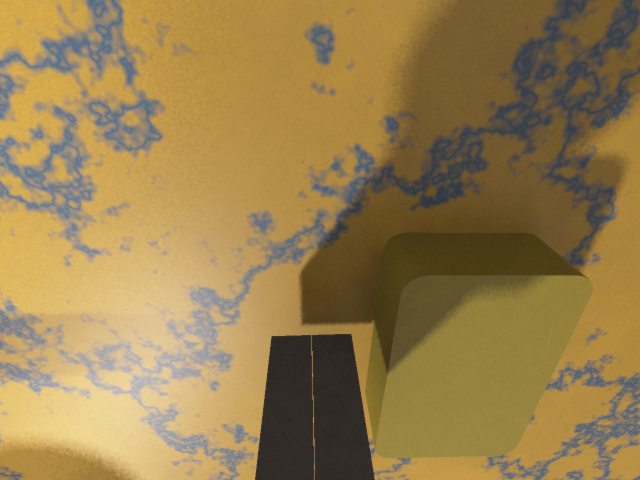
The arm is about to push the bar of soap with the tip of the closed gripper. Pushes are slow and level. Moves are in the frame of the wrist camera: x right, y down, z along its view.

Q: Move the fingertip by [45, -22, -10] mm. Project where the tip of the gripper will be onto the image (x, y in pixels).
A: [456, 297]

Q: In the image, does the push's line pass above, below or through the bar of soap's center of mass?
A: Above it

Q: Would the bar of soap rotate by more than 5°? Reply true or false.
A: true

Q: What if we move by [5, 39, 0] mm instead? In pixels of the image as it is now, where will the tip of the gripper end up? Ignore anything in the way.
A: [326, 472]

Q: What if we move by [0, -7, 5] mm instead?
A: [312, 332]

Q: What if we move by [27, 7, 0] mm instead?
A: [391, 377]

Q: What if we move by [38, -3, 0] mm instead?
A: [423, 350]
